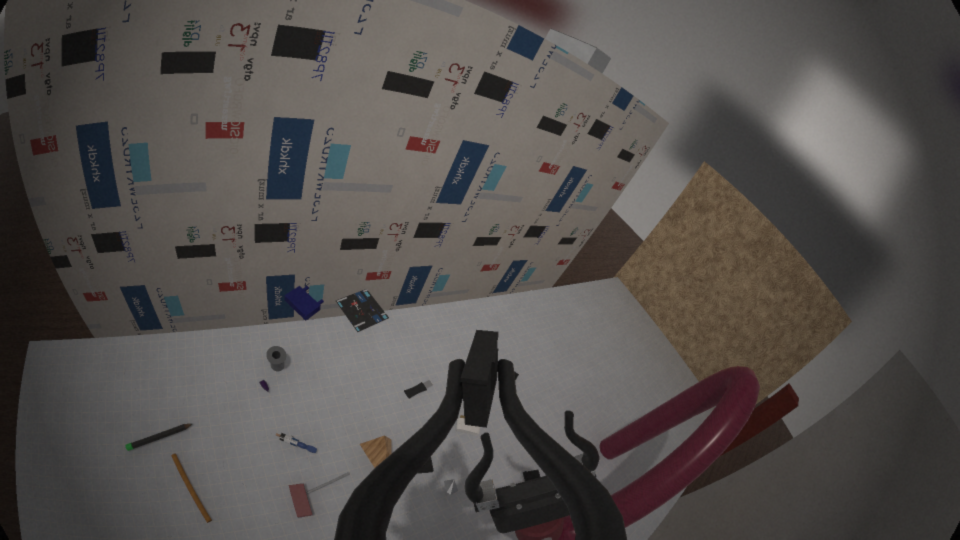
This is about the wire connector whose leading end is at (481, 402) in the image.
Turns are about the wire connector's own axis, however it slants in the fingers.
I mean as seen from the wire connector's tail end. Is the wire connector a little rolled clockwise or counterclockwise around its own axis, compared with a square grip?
Clockwise
